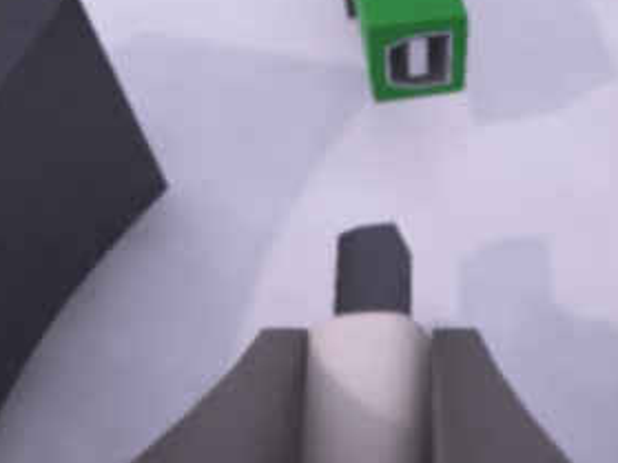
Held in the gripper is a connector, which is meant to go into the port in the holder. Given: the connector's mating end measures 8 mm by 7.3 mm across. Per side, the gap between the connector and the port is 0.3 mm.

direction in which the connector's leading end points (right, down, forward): [0.00, -0.88, 0.47]
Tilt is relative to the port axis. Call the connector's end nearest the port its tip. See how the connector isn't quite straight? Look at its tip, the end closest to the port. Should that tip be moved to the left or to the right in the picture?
Left
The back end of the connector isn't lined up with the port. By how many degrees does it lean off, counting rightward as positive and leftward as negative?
-10°
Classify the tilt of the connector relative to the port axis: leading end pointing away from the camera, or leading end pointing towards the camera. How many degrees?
towards, 3 deg
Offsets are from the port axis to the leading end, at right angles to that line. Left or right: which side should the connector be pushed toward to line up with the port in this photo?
right
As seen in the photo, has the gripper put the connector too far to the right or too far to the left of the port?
It has put it too far to the left.
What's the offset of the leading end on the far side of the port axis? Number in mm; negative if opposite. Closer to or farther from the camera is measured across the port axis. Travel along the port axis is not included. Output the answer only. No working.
3
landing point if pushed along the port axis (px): x=348, y=92
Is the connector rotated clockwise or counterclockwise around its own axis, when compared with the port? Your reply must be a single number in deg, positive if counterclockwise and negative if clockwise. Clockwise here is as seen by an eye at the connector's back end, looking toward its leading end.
14
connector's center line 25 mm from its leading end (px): x=367, y=449
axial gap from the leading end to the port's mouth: 24 mm
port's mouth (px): x=418, y=61
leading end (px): x=374, y=240
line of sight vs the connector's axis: 61 deg
